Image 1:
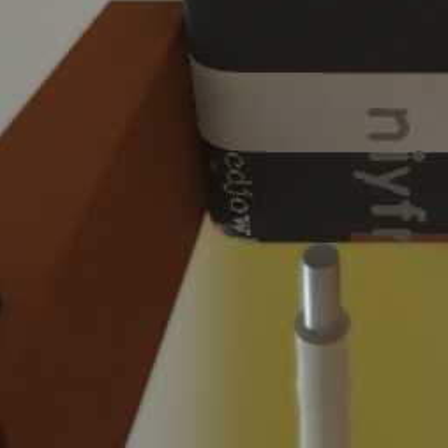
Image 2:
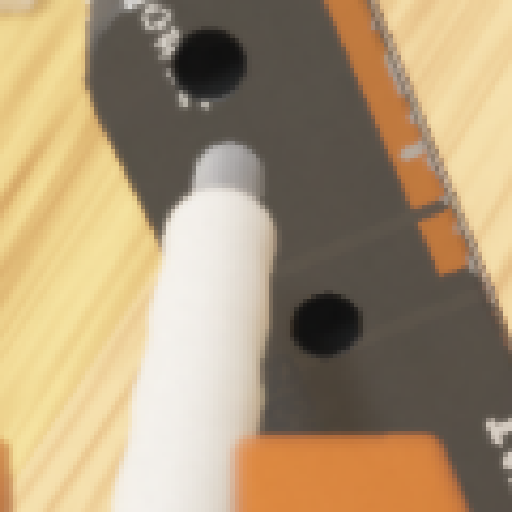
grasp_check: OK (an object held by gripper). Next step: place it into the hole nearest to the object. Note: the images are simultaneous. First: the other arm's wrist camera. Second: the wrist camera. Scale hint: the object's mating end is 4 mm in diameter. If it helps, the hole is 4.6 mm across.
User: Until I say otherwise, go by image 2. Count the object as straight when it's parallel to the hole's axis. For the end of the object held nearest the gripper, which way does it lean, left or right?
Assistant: left
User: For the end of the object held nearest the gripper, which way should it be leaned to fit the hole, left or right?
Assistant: right
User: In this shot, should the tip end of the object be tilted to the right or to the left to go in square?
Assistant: It should be tilted to the left.
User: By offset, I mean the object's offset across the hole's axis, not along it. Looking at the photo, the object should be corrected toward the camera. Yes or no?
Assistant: Yes
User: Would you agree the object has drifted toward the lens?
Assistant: No
